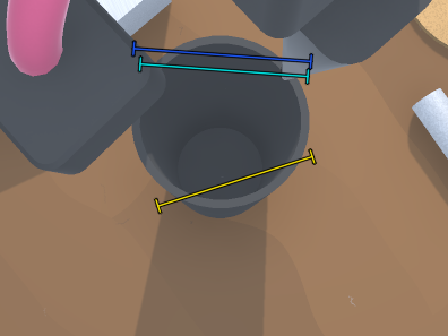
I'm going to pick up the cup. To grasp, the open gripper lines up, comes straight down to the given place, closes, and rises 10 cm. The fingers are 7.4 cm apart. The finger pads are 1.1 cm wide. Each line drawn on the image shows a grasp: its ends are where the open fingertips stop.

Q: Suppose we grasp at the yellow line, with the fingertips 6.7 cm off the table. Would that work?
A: Yes
